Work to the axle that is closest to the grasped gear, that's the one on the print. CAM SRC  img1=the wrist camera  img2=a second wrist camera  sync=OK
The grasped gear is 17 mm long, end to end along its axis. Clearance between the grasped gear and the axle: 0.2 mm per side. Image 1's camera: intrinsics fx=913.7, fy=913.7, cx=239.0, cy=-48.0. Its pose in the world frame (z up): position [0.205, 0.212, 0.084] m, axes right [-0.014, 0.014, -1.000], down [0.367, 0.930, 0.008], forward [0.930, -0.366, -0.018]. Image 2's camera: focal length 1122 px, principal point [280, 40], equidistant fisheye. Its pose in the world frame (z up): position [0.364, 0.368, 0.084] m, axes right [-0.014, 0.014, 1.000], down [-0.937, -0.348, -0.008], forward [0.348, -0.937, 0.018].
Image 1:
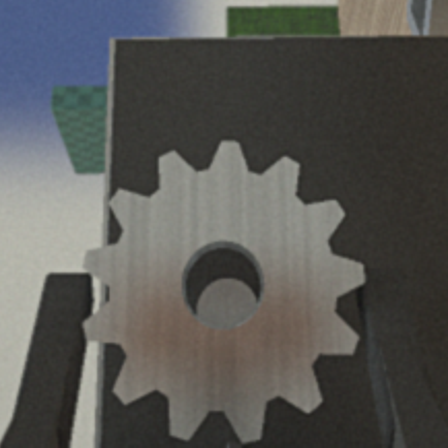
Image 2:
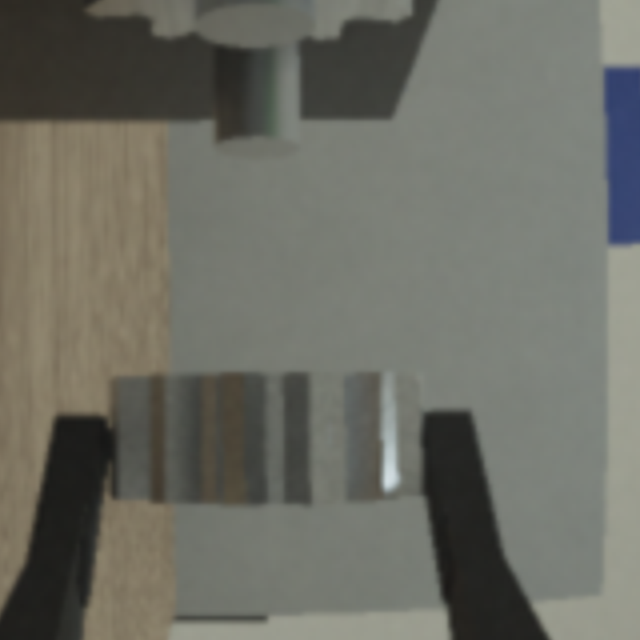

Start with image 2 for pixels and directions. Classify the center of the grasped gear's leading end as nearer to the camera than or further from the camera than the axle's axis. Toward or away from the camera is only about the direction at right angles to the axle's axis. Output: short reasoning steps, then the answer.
Leading end at [265, 380], axle at [257, 148]
Gap along the axis ≈ 33.1 mm
Pushed straight on, it lands at [262, 154]
Its miss has a component of 6.5 px further from the camera
Scale that way ≈ 1.74 px/mm
Offset = 6.5 / 1.74 = 3.7 mm
Answer: Further
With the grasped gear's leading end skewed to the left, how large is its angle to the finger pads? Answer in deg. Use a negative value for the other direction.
0
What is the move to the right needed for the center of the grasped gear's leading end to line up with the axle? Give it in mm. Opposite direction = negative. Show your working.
Leading end at [265, 380], axle at [257, 148]
Gap along the axis ≈ 33.1 mm
Pushed straight on, it lands at [262, 154]
Its miss has a component of 5.5 px to the right
Scale that way ≈ 6.88 px/mm
Offset = 5.5 / 6.88 = 0.8 mm
Answer: -0.8
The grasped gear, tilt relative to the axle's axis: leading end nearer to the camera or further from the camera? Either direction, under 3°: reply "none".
none
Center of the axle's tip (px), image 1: [227, 310]
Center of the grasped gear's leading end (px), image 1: [223, 287]
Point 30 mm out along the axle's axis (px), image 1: [228, 310]
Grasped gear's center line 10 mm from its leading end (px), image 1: [223, 285]
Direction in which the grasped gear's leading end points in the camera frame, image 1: [-0.01, 0.37, 0.93]
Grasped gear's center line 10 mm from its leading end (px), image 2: [266, 450]
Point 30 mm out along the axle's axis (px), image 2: [259, 357]
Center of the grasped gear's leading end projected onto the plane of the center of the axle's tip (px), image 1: [223, 291]
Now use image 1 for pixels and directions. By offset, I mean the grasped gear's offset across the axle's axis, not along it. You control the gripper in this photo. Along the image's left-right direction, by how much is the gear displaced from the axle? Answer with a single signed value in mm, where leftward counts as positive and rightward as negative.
+0.8 mm
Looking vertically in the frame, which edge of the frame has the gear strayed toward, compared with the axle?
The top edge
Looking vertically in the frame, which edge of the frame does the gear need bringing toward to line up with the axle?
The bottom edge
